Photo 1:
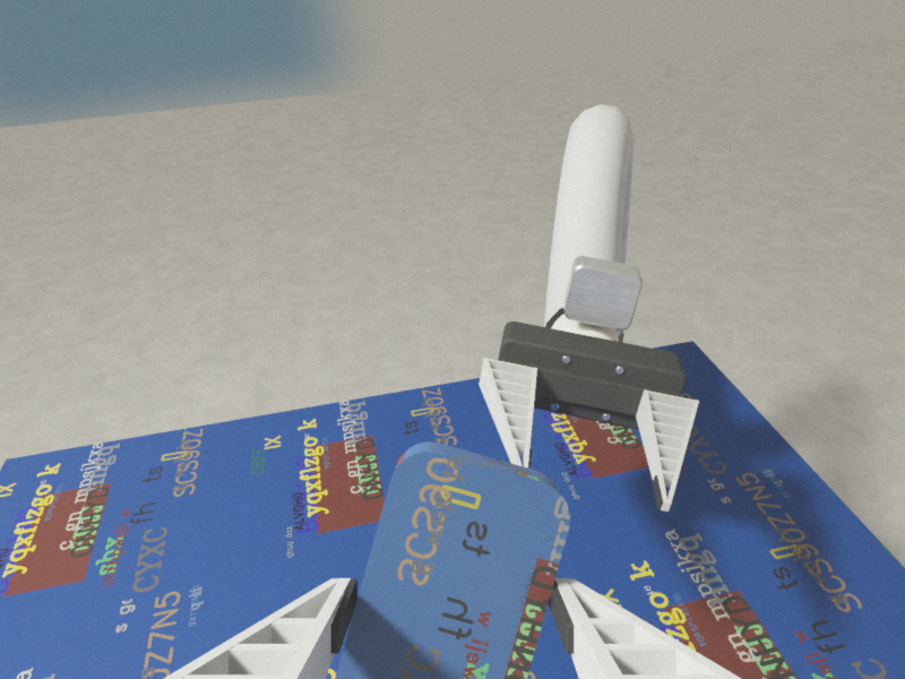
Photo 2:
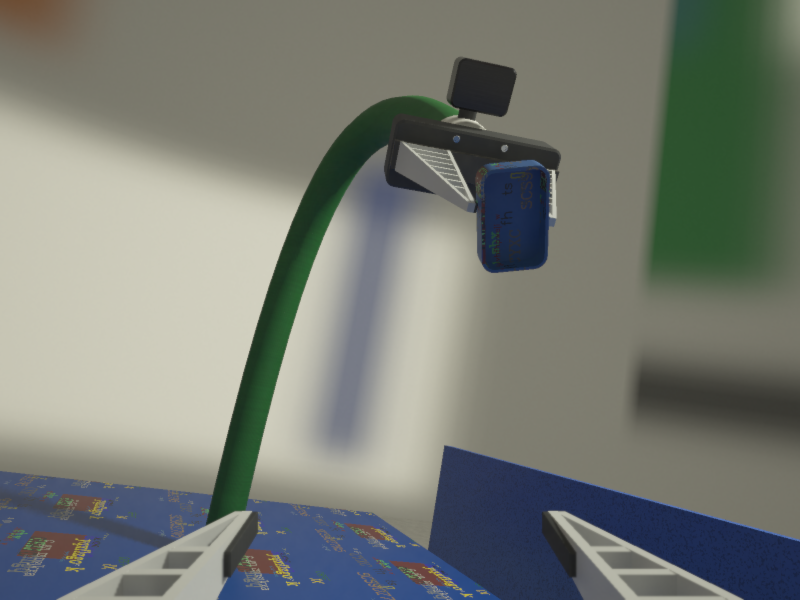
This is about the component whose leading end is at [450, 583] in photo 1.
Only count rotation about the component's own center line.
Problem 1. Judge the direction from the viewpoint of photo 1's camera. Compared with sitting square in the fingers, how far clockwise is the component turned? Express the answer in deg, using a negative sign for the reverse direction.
15.7
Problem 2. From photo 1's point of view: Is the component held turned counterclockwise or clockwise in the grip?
clockwise
